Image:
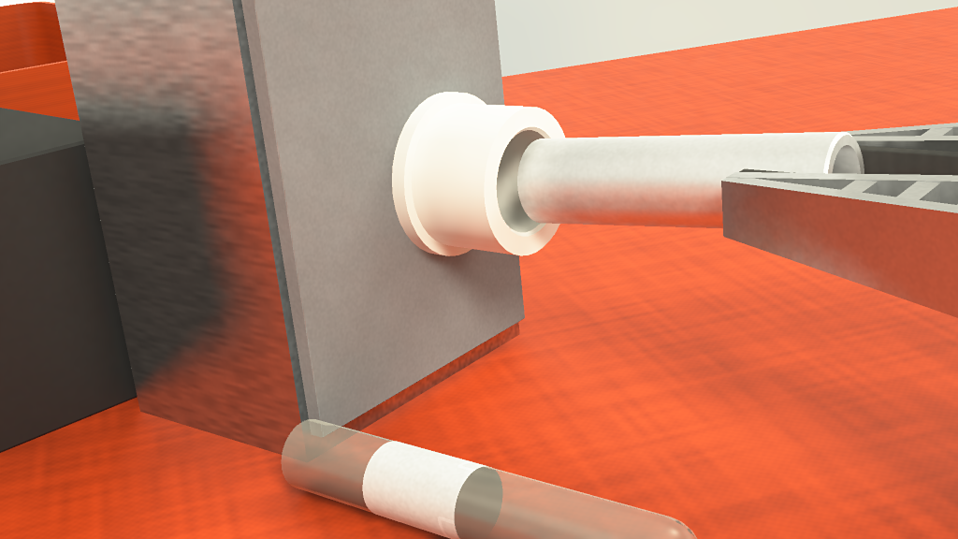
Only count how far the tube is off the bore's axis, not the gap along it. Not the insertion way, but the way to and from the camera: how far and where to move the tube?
1.5 mm closer to the camera
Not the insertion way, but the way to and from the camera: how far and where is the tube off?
1.5 mm too far from the camera
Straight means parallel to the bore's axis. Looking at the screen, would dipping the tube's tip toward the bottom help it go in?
No
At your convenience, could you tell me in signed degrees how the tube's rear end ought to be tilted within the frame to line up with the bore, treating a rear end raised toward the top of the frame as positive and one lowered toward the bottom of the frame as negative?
-4°
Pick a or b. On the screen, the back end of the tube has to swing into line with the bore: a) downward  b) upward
a
